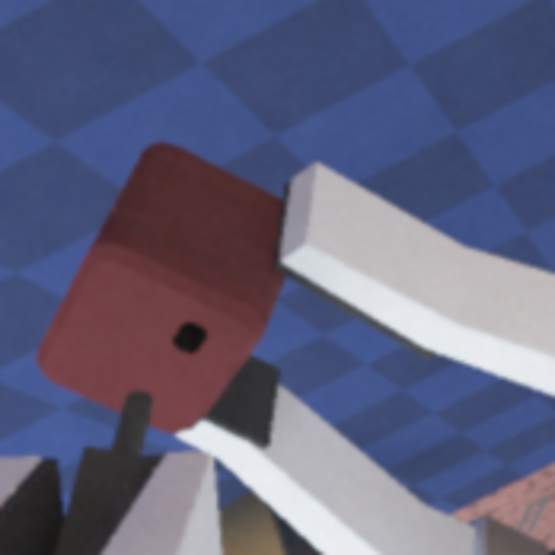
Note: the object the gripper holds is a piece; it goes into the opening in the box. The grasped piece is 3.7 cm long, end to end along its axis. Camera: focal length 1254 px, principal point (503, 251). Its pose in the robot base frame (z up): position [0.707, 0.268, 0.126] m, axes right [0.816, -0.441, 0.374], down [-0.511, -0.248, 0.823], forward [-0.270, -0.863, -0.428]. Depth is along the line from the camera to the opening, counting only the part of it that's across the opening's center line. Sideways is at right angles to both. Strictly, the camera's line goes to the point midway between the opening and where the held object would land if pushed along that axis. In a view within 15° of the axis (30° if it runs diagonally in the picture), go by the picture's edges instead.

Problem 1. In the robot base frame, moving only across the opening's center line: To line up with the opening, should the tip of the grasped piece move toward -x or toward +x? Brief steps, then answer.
Move to the right ≈ 1.9 mm, along [0.47, -0.67, 0.58]
Move away from the viewer ≈ -0.9 mm, along [-0.83, -0.56, 0.03]
x: 1.9 × 0.47 + -0.9 × -0.83 = 1.6 mm
Final answer: +x
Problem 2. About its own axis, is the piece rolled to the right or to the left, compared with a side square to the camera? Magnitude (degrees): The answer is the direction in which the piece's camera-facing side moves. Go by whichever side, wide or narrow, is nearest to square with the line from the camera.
Left, 5°
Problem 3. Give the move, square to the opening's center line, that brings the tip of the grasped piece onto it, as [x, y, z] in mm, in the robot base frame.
[1.7, -0.8, 1.1]
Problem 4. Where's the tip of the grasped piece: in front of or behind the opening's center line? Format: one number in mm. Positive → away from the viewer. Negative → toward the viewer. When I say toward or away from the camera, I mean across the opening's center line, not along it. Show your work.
Tip at (138, 407), opening at (189, 338)
Gap along the axis ≈ 9.8 mm
Pushed straight in, it lands at (170, 335)
Its miss has a component of 5.1 px away from the viewer
Scale that way ≈ 5.47 px/mm
Offset = 5.1 / 5.47 = 0.9 mm
Final answer: 0.9
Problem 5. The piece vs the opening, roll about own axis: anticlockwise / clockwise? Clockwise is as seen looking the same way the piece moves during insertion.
Anticlockwise
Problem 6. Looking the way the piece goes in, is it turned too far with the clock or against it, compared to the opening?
Against it
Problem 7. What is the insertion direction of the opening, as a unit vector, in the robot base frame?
[0.30, -0.49, -0.82]
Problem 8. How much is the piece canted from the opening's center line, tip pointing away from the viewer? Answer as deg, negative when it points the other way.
10
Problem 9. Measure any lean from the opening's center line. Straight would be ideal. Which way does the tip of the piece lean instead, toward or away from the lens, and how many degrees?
Away from the lens, 10°
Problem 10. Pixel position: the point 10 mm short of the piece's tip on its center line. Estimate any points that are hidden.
(117, 483)
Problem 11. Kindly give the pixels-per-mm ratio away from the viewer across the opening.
5.5
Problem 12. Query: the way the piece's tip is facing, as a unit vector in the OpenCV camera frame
[-0.02, -0.64, 0.77]
